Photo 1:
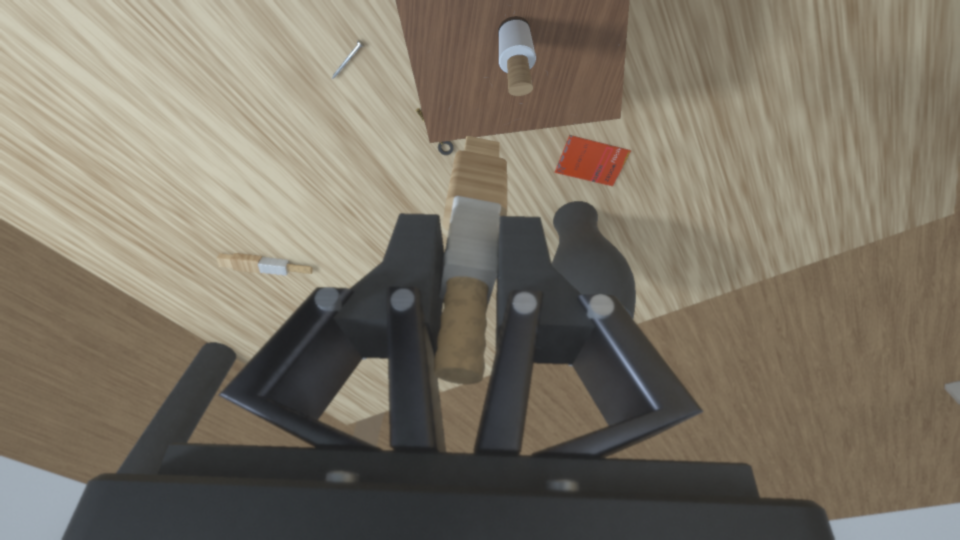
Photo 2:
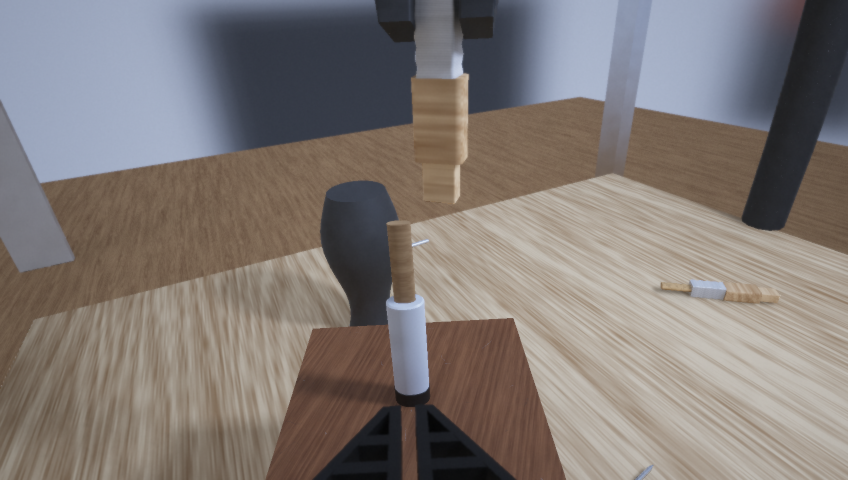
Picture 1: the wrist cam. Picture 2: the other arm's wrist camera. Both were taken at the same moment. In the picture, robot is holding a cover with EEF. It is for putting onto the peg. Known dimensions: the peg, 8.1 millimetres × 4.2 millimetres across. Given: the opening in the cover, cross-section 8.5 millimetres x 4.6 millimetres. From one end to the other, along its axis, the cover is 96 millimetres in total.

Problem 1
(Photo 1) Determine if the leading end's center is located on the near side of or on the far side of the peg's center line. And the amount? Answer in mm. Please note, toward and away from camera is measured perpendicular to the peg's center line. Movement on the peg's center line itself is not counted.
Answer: Far side, 20.5 mm
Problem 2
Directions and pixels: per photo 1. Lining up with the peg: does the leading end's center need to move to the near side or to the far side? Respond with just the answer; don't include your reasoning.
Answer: Near side
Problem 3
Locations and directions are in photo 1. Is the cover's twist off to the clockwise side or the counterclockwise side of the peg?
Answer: clockwise
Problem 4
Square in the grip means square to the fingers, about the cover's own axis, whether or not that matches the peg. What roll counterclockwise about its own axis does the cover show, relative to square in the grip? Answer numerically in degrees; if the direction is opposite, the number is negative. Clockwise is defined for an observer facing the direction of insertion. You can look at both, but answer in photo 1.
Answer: -10
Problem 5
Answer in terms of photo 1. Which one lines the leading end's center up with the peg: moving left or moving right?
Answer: Right
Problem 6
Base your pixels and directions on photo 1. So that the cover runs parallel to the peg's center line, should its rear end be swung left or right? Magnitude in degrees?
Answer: Right, 1°
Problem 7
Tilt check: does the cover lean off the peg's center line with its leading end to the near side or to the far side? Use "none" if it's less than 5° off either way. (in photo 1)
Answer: none
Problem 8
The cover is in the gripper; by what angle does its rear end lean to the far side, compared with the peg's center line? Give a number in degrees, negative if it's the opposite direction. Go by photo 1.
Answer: 0
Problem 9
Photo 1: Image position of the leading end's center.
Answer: x=481, y=149
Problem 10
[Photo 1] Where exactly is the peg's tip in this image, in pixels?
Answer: x=520, y=89
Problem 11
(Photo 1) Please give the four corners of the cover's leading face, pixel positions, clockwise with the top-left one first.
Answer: x=466, y=135, x=500, y=141, x=495, y=162, x=462, y=156
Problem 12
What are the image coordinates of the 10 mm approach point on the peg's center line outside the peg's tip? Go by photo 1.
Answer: x=521, y=100
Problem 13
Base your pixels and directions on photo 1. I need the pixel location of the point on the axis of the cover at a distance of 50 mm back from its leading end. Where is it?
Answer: x=472, y=232
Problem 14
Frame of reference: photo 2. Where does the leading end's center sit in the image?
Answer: x=441, y=198
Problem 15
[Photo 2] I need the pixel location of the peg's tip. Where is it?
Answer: x=398, y=222
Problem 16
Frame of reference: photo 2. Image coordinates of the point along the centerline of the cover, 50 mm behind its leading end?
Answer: x=439, y=54
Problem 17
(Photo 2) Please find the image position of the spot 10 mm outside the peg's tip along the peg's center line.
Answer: x=396, y=195
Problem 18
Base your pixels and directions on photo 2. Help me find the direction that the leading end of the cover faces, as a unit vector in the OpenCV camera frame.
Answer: [0.03, 0.89, 0.46]
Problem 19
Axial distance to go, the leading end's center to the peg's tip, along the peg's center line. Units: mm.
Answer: 0.2 mm
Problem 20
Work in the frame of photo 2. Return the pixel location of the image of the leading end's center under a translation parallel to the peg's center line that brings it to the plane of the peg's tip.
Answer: x=441, y=199
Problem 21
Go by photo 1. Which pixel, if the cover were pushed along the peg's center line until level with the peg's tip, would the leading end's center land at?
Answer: x=481, y=148
